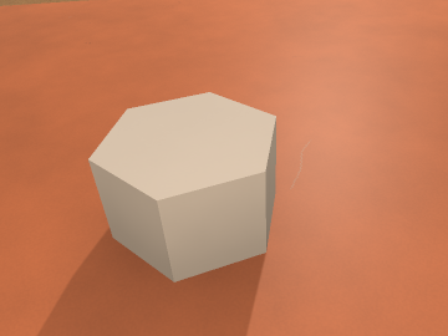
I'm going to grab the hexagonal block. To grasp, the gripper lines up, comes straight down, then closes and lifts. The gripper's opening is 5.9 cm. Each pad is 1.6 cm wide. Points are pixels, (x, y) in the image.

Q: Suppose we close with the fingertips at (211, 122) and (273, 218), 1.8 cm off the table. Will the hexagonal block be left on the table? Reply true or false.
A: false
